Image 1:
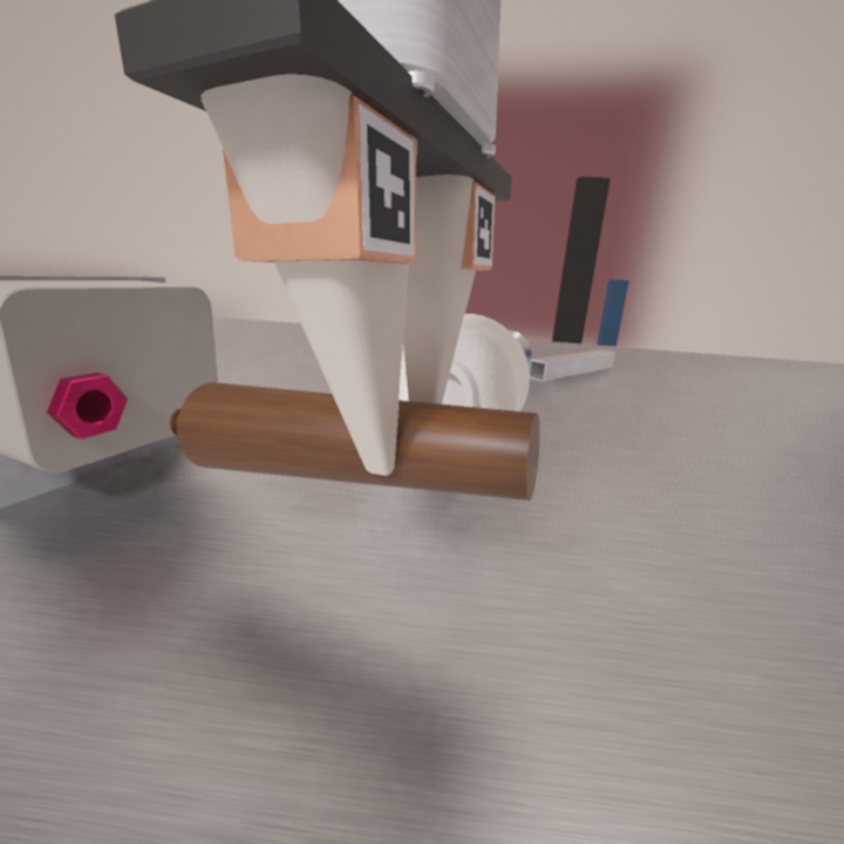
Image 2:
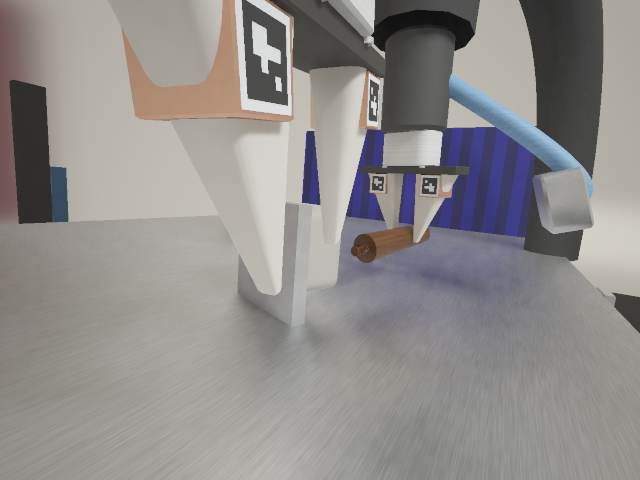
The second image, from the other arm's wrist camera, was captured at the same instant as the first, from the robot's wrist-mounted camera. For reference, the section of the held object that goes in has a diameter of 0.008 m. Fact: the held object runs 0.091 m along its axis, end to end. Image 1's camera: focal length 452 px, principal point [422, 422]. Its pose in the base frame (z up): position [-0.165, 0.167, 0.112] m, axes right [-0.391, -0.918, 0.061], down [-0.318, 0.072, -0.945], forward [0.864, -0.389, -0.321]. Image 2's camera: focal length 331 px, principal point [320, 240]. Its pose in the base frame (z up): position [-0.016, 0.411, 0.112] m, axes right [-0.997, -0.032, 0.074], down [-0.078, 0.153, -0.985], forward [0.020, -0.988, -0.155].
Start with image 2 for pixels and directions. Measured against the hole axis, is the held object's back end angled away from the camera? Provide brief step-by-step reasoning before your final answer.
Tip at [354, 251]
50 mm back along its center line: [395, 240]
If it were straight, that would be at [397, 247]
The difference has a component of 1.4 px away from the camera
At about 1.01 px/mm, that's 1.4 / 1.01 = 1.4 mm
Its back end leans asin(1.4 / 50) = 2° that way, so its tip points toward the camera
Answer: Yes
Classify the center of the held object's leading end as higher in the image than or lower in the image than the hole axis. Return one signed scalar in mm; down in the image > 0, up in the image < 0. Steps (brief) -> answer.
Tip at [354, 251], hole at [328, 255]
Gap along the axis ≈ 28.9 mm
Pushed straight in, it lands at [323, 254]
Its miss has a component of 1.8 px up in the image
Scale that way ≈ 1.54 px/mm
Offset = 1.8 / 1.54 = 1.2 mm
Answer: -1.2
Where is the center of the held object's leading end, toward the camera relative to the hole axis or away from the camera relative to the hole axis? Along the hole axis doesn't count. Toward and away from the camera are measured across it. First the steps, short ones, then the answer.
Image 2: tip at [354, 251], hole at [328, 255]
Image 1: tip at [181, 422], hole at [95, 407]
Let g be the gap along the axis, d the offset away from image 2's camera, and s the offset downward in image 2
s ≈ -1.2 mm
In image 2 it looks 18.9 mm out along the axis: 0.75 g - 0.66 d = 18.9
In image 1 it looks 18.7 mm out along the axis: 0.54 g + 0.81 d + 0.22 s = 18.7
Solving: g = 28.9 mm, d = 4.2 mm
Answer: Away
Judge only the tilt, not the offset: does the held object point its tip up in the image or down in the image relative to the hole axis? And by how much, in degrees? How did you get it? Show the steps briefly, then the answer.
Tip at [354, 251]
50 mm back along its center line: [395, 240]
If it were straight, that would be at [397, 247]
The difference has a component of 7.2 px up in the image
At about 1.23 px/mm, that's 7.2 / 1.23 = 5.9 mm
Its back end leans asin(5.9 / 50) = 7° that way, so its tip points down in the image
Answer: 7 degrees down
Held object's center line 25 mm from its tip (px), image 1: [257, 429]
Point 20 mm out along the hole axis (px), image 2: [350, 253]
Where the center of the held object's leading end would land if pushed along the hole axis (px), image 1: [111, 403]
